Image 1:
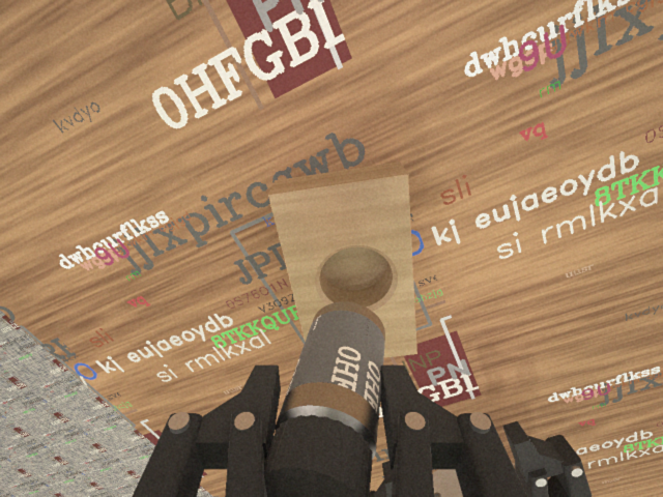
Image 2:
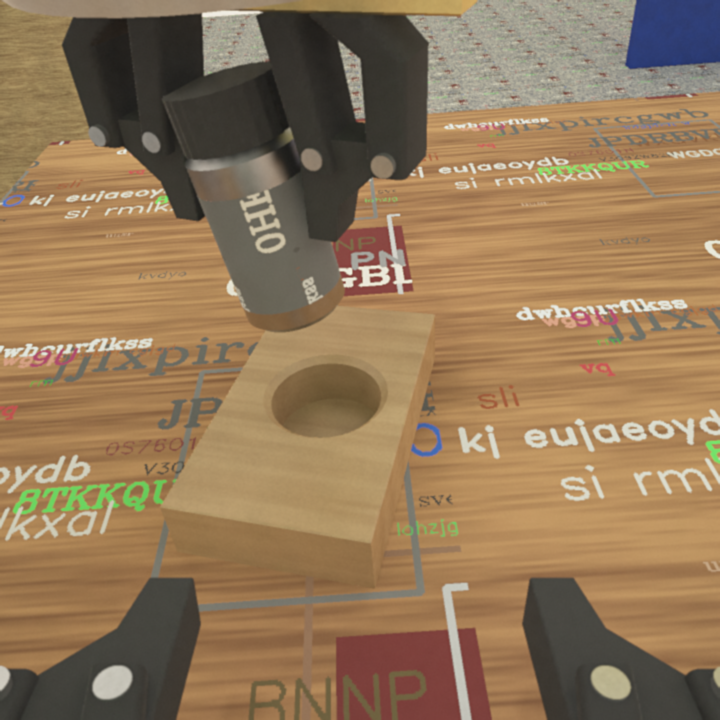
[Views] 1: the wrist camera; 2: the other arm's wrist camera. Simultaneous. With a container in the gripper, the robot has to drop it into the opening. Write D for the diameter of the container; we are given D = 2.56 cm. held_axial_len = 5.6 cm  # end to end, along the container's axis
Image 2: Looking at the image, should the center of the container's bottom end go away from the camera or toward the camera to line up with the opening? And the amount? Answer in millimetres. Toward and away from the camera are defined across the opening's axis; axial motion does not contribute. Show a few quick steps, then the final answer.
Image 2: leading end at (297, 308), opening at (325, 393)
Image 1: leading end at (348, 327), opening at (356, 281)
Let g be the gap along the axis, d the offset away from image 2's camera, and s the offset to the right in image 2
s ≈ -4.1 mm
In image 2 it looks 22.2 mm out along the axis: 0.75 g + 0.66 d + 0.01 s = 22.2
In image 1 it looks 15.7 mm out along the axis: 0.56 g - 0.76 d - 0.33 s = 15.7
Solving: g = 28.1 mm, d = 1.8 mm
So: Toward, 1.8 mm
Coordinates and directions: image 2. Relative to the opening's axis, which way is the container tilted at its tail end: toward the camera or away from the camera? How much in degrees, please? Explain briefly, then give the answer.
If it were straight, the container would be seen about 56° from end-on
It's seen about 62° from end-on
Its tail end leans 62 - 56 = 6° away from the camera, so its leading end points toward the camera
So: Away, 6°
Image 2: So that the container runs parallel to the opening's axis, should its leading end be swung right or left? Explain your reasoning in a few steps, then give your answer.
Leading end at (297, 308)
50 mm back along its center line: (228, 109)
If it were straight, that would be at (268, 107)
The difference has a component of 40.7 px left
At about 4.82 px/mm, that's 40.7 / 4.82 = 8.4 mm
Its tail end leans asin(8.4 / 50) = 10° that way, so its leading end points right
So: Left
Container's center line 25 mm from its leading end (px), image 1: (336, 385)
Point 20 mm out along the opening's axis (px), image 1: (359, 311)
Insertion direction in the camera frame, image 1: [0.00, -0.48, 0.88]
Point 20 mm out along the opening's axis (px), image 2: (318, 335)
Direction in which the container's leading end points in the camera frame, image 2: [0.24, 0.80, 0.56]
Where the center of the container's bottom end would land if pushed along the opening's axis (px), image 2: (310, 391)
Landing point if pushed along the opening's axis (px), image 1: (345, 283)
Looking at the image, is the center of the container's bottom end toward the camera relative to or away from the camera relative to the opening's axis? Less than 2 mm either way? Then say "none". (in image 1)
none
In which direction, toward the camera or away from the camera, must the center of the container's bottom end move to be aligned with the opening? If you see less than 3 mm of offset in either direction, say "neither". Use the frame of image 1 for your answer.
neither
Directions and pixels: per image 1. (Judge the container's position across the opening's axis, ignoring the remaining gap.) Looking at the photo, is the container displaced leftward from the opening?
Yes
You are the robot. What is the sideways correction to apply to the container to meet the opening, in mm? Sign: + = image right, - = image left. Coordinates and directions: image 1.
+4.5 mm
